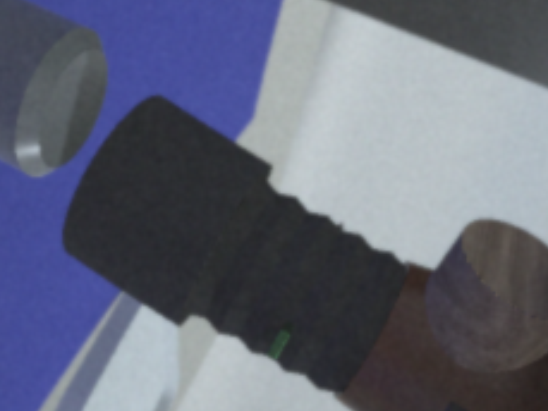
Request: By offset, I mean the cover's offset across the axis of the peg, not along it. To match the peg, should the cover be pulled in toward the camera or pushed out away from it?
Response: Pulled in
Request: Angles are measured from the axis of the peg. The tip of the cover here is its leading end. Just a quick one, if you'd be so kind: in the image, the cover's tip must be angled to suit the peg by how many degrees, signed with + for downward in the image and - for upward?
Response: +8°
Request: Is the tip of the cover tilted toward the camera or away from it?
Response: toward
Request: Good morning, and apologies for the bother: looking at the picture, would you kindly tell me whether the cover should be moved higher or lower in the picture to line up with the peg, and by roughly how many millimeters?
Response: Higher, by 5.3 mm
